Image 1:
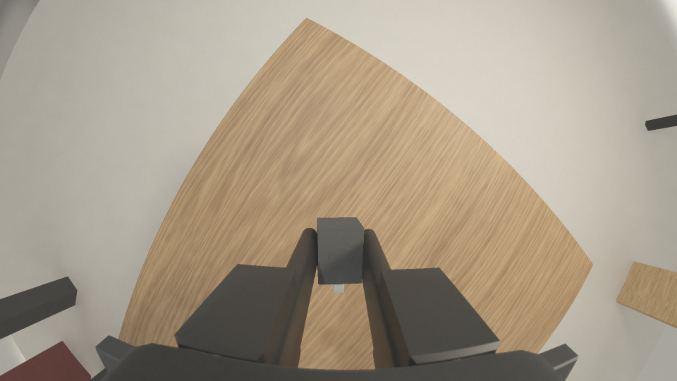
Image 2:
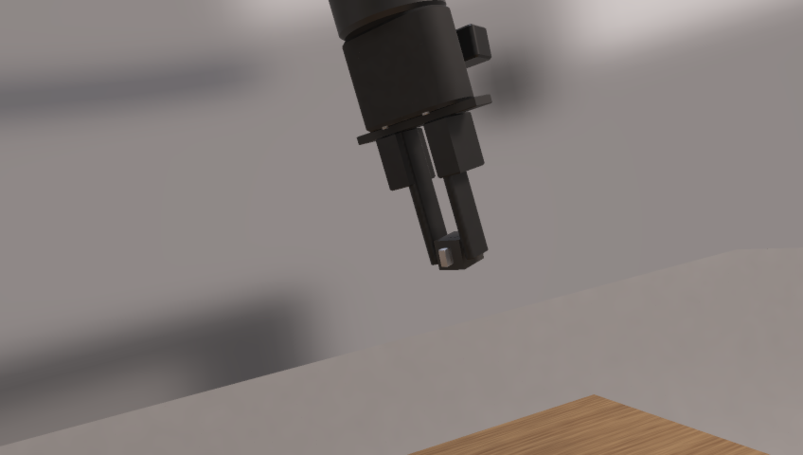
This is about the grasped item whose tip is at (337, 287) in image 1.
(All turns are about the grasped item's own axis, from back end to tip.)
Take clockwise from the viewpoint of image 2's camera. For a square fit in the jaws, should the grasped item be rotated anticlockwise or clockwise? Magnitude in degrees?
anticlockwise, 6°
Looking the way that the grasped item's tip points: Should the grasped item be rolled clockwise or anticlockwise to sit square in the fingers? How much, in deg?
clockwise, 6°
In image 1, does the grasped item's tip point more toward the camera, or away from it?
away
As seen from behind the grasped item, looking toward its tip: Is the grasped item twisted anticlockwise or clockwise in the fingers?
anticlockwise
